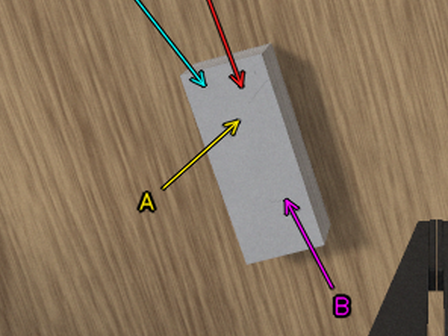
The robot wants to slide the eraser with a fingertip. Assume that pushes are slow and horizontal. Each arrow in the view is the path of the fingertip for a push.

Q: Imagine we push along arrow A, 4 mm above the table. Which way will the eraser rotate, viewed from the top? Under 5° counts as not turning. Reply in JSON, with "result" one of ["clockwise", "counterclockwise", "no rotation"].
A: {"result": "clockwise"}
